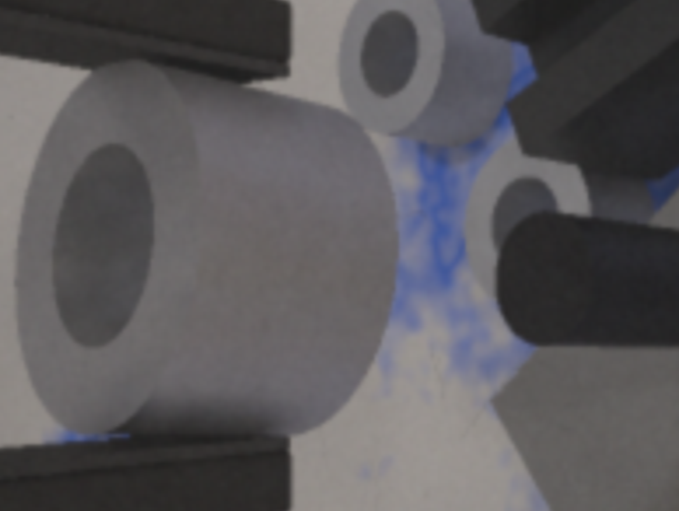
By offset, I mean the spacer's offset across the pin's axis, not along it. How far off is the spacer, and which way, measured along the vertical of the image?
1.0 mm toward the bottom
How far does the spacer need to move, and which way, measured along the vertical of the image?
1.0 mm toward the top
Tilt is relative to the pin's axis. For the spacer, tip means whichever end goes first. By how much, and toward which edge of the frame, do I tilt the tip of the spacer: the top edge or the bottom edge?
3° toward the top edge
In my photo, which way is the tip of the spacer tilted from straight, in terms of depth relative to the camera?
Toward the camera
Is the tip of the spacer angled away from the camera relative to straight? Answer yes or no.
no
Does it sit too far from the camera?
Yes.
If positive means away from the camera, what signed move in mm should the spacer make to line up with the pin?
-4.8 mm
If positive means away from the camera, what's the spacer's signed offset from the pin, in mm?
+4.8 mm
